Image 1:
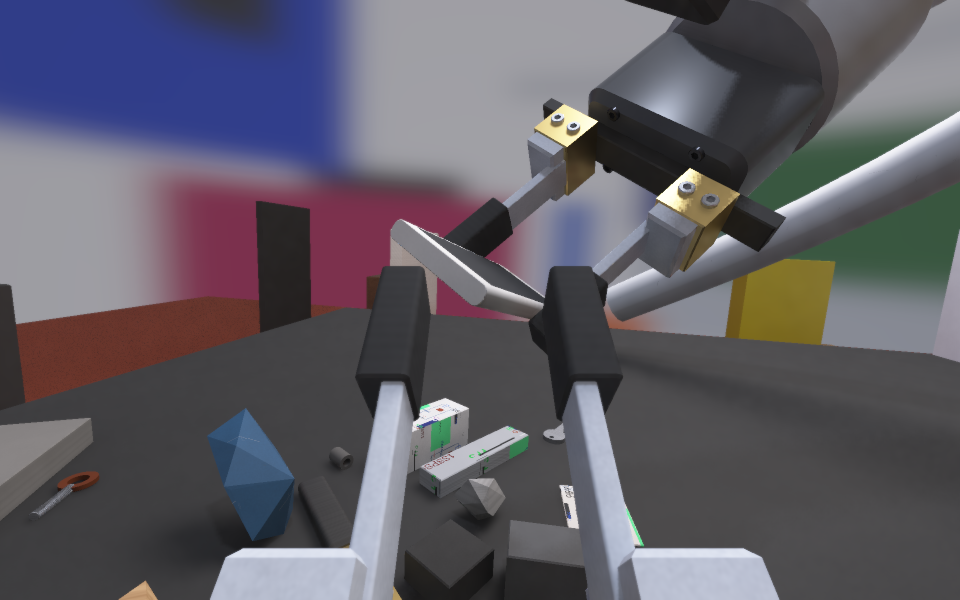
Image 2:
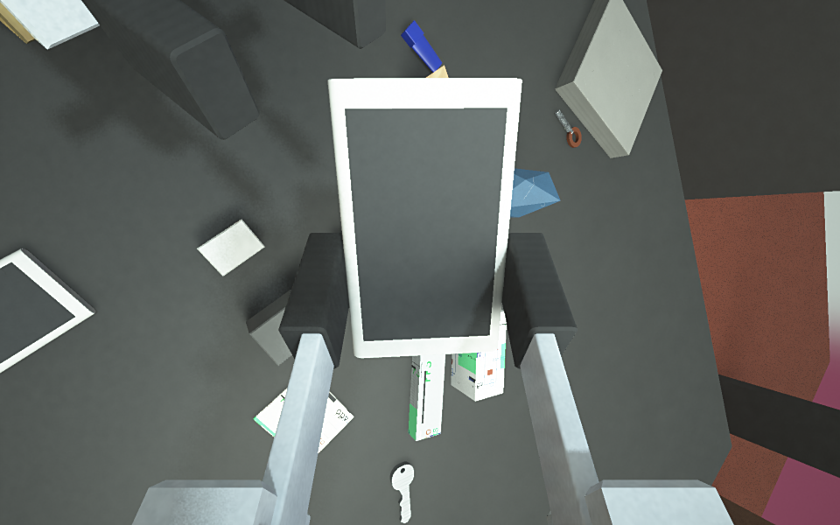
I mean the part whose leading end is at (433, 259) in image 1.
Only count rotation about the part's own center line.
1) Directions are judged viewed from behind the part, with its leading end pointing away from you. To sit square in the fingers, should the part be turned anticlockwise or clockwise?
Anticlockwise
